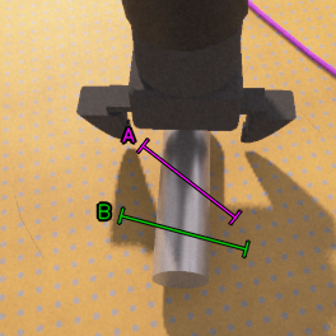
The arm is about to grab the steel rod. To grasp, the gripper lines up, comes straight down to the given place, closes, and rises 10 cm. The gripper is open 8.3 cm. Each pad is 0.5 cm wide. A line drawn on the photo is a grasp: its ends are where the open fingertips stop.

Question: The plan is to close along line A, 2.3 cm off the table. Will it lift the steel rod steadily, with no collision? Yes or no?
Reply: No
